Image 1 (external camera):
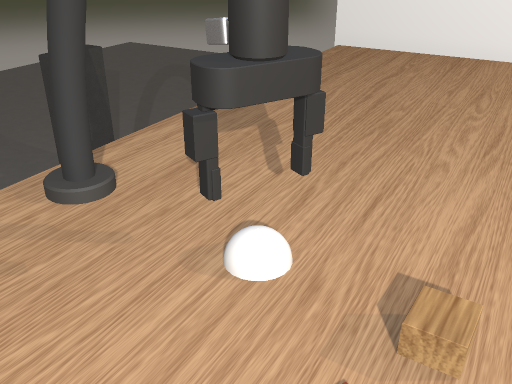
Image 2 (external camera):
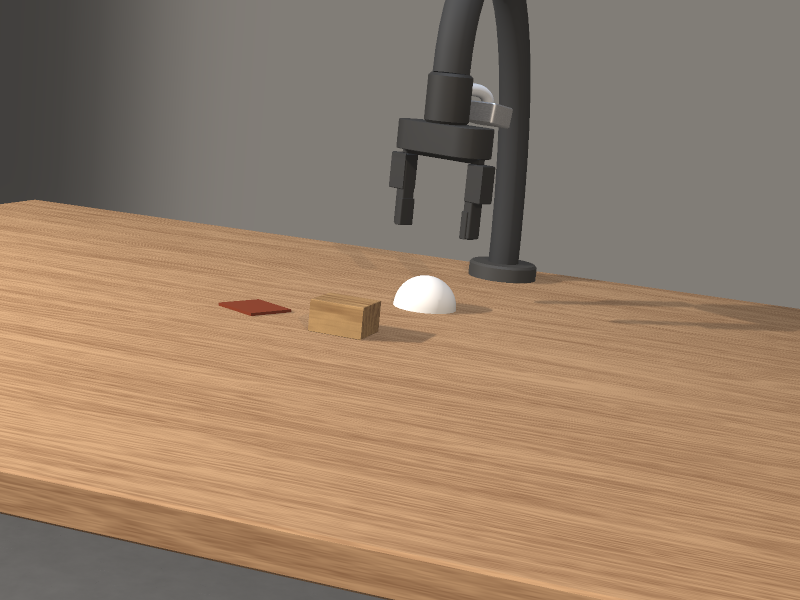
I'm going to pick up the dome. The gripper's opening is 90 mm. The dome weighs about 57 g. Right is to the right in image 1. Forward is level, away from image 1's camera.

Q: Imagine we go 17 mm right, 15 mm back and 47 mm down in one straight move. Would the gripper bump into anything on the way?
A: No.
